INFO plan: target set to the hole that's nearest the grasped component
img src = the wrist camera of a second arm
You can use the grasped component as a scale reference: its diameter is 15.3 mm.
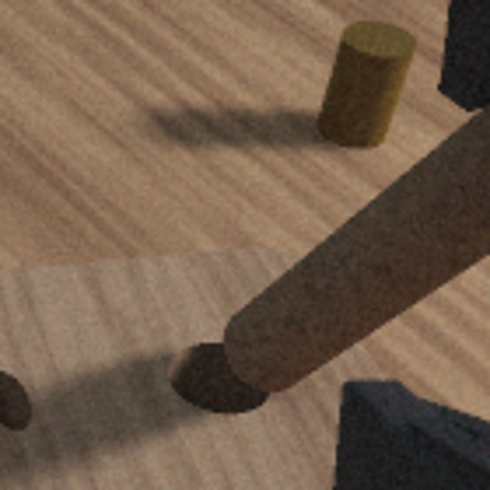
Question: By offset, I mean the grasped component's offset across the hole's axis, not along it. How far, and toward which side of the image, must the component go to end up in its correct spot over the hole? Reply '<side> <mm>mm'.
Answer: left 5.0mm
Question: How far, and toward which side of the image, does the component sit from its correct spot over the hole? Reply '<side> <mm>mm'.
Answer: right 5.0mm
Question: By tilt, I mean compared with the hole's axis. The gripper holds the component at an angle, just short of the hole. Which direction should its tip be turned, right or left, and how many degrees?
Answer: Right, 21 degrees
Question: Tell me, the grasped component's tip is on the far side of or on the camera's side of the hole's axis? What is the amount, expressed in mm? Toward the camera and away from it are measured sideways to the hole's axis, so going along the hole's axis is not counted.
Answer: 5.0 mm to the far side
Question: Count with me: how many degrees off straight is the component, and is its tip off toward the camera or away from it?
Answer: 19 degrees, away from the camera.
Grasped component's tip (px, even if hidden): [258, 353]
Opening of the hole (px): [220, 377]
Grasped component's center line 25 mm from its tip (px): [342, 291]
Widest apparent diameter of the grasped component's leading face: 67 px
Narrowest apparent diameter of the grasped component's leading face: 54 px
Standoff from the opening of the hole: 2.8 mm
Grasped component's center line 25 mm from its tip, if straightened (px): [294, 232]
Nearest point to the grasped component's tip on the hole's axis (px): [223, 365]
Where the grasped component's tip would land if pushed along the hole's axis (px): [254, 366]
